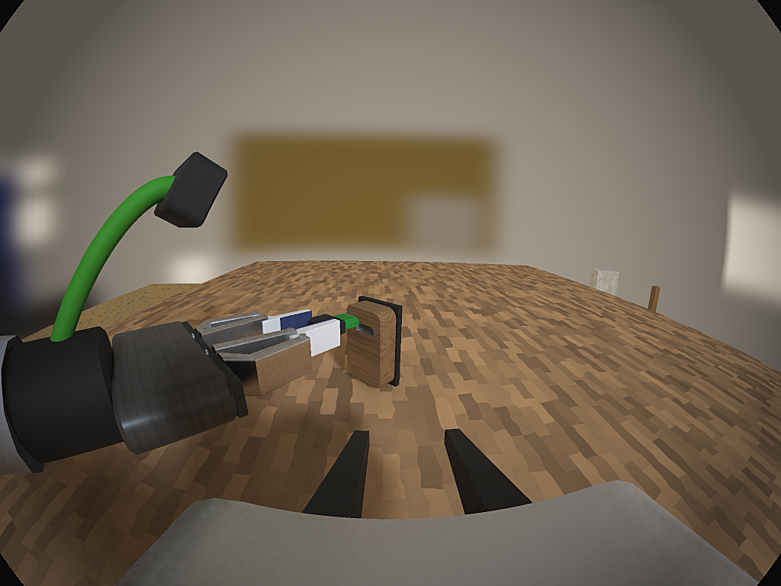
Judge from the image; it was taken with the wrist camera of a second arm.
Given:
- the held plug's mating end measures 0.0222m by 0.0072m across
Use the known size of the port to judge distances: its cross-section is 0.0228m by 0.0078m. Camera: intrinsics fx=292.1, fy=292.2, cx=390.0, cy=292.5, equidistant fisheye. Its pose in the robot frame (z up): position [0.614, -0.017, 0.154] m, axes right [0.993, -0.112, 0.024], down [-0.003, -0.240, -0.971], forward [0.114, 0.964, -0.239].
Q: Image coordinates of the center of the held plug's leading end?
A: [350, 318]
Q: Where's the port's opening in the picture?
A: [364, 328]
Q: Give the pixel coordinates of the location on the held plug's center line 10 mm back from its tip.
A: [342, 321]
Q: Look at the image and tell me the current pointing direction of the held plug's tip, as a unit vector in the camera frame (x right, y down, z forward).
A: [0.66, -0.16, 0.73]
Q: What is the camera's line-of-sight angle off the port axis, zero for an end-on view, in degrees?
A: 49°
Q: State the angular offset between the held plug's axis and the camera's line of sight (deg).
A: 52°
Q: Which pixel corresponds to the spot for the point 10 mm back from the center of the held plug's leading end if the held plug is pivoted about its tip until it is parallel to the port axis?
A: [342, 321]
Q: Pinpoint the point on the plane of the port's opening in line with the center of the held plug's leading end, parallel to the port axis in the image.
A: [357, 316]
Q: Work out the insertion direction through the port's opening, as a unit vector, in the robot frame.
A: [0.73, 0.68, 0.00]
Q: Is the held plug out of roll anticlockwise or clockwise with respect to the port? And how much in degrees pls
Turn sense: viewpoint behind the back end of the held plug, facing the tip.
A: 0°
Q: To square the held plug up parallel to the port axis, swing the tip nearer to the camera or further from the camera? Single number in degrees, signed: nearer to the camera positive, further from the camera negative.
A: 0
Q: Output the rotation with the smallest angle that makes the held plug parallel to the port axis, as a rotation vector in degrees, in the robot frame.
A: [0, 0, 0]
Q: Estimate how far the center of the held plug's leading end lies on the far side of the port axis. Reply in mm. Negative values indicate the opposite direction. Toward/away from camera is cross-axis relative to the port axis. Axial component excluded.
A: 4.6
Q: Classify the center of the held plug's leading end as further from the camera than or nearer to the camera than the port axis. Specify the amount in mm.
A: further, 4.6 mm
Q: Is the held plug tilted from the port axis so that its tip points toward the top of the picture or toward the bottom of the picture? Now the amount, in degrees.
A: 0°
